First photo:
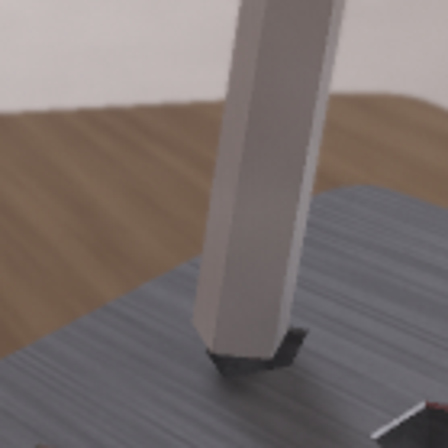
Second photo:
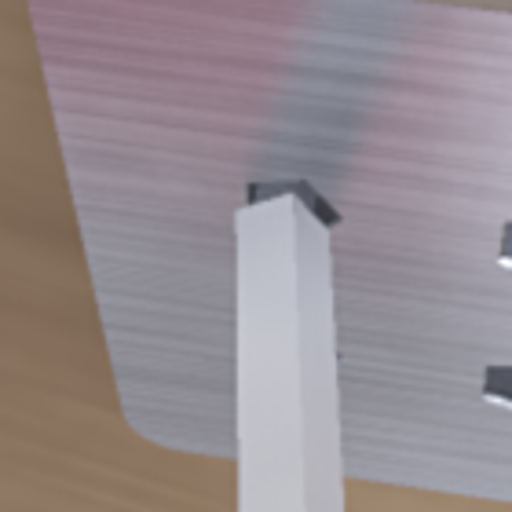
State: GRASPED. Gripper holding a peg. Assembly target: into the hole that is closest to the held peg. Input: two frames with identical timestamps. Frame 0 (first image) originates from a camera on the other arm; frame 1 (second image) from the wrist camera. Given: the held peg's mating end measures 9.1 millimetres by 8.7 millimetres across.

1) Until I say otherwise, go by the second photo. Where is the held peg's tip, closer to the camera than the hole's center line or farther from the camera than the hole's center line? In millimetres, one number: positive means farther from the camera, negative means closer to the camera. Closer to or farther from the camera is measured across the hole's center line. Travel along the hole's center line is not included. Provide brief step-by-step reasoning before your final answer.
The second photo: tip at (278, 231), hole at (288, 211)
The first photo: tip at (239, 337), hole at (257, 348)
Let g be the gap along the axis, d the offset away from the second photo's camera, and s the offset to the right in the second photo
s ≈ -0.5 mm
In the second photo it looks 2.0 mm out along the axis: 0.82 g + 0.58 d = 2.0
In the first photo it looks -1.4 mm across the axis (right is positive): -0.94 d + 0.35 s = -1.4
Solving: g = 1.5 mm, d = 1.3 mm
Final answer: 1.3
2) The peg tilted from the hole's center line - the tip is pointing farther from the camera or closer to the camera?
farther
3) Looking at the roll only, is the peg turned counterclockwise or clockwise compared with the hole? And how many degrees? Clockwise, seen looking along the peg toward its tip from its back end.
1 deg counterclockwise
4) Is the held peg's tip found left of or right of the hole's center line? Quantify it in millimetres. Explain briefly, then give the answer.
Tip at (278, 231), hole at (288, 211)
Gap along the axis ≈ 1.6 mm
Pushed straight in, it lands at (281, 217)
Its miss has a component of 5.3 px left
Scale that way ≈ 10.46 px/mm
Offset = 5.3 / 10.46 = 0.5 mm
Final answer: 0.5 mm left
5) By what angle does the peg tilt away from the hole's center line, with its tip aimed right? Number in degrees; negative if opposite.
-9
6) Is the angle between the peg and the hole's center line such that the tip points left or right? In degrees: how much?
9 deg left
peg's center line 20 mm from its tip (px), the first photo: (271, 144)
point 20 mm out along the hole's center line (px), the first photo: (211, 158)
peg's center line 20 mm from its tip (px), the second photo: (282, 374)
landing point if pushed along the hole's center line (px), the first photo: (243, 352)
